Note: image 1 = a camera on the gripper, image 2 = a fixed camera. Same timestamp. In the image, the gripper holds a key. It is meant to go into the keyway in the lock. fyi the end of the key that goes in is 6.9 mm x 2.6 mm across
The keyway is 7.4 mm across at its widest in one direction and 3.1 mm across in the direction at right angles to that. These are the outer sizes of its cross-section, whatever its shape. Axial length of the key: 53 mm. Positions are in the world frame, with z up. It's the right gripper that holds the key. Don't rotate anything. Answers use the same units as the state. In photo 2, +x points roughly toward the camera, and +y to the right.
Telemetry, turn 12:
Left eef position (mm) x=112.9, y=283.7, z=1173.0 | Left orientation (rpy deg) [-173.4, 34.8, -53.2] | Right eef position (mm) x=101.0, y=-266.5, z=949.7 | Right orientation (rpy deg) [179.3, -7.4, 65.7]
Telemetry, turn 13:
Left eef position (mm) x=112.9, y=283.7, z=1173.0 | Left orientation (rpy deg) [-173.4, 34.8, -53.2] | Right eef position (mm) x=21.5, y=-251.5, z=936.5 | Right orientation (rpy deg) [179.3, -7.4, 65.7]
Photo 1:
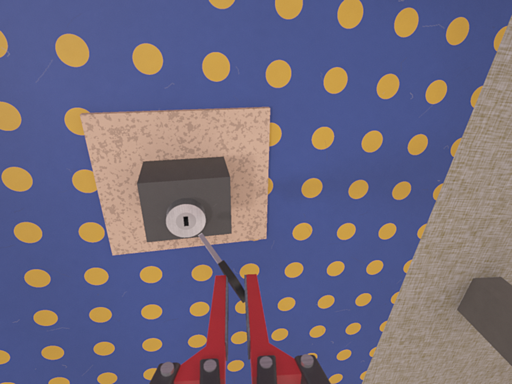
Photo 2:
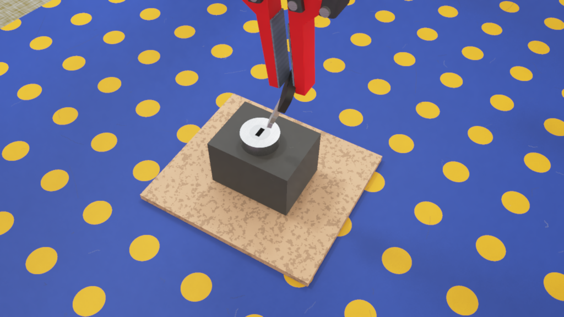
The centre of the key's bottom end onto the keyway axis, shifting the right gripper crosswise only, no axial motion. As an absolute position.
x=15.2, y=-257.8, z=936.5
